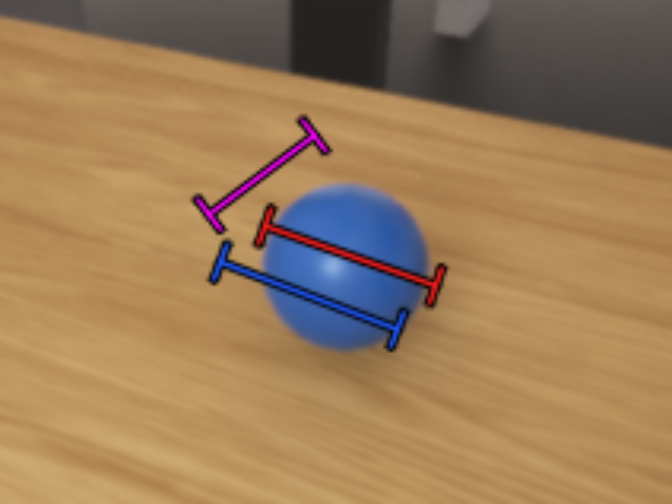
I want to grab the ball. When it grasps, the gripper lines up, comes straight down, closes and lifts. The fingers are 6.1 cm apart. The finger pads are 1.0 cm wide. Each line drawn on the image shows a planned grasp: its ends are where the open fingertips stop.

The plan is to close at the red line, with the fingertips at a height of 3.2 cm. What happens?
It's held firmly, and lifts cleanly.
